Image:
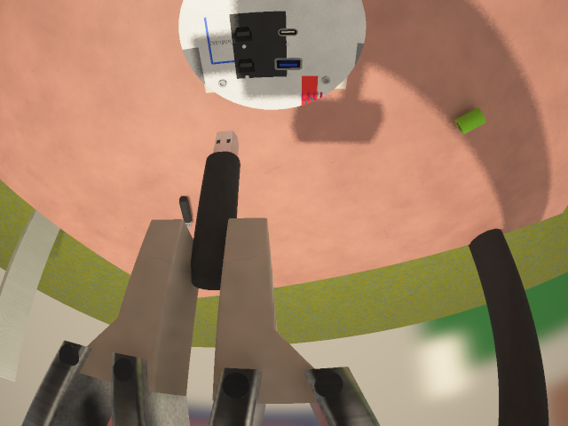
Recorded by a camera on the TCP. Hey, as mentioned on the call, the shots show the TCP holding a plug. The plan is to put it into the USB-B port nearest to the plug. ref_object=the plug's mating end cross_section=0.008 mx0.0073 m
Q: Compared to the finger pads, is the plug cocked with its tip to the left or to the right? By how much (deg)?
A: left, 2 deg
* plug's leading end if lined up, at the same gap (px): (230, 130)
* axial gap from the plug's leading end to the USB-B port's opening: 62.3 mm
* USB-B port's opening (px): (246, 65)
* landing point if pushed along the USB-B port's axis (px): (243, 71)
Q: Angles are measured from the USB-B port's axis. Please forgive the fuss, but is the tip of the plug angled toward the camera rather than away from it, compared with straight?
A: Yes
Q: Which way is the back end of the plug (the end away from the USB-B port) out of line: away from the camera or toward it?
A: Away from the camera
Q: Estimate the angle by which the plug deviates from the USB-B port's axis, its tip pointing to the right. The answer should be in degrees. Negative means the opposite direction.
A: -3
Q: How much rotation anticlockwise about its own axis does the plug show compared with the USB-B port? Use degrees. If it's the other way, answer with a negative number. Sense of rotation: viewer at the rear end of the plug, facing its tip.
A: 0
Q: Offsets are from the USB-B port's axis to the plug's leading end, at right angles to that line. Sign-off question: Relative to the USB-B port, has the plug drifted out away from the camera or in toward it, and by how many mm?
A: Out away from the camera, 3.7 mm
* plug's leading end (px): (226, 138)
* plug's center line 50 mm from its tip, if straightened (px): (203, 264)
